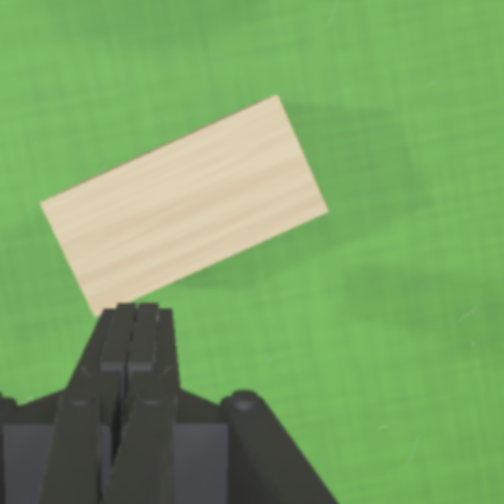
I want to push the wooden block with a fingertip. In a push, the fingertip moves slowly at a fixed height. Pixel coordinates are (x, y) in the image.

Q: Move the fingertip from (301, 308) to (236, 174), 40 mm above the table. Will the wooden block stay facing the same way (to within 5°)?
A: No.
